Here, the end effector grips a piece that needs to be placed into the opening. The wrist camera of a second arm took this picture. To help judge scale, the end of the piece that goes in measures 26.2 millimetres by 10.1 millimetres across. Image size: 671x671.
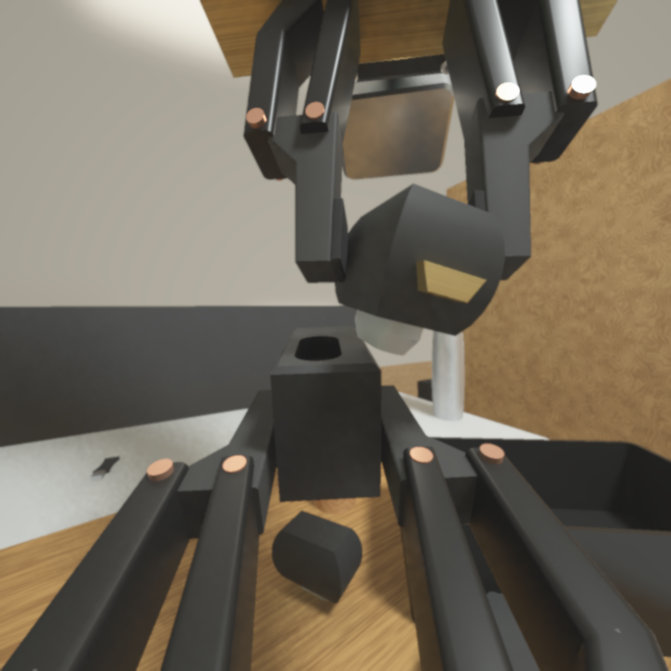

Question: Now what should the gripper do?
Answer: Swing the piece's rear end 16 degrees left and 5 degrees to the near side, pivoting on its leading end. Roll it 10 degrees clockwise, as seen from its rear end. Shift the piece 15.8 mm left and 6.5 mm to the far side. Then push it straight in.

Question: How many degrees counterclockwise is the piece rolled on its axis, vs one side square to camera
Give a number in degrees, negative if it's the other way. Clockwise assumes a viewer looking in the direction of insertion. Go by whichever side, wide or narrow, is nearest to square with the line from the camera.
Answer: 24

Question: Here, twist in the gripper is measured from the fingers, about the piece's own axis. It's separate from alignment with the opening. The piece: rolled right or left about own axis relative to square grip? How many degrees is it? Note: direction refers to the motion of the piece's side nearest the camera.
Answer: right, 22 degrees

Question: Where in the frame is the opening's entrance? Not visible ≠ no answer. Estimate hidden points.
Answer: (318,346)

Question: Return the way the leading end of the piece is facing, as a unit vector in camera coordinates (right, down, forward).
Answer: [-0.25, 0.96, 0.13]

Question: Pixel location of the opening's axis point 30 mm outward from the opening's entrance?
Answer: (314,231)

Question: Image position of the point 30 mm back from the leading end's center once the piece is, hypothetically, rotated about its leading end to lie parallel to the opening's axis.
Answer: (379,218)

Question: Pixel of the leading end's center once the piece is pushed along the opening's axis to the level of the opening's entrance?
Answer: (379,351)
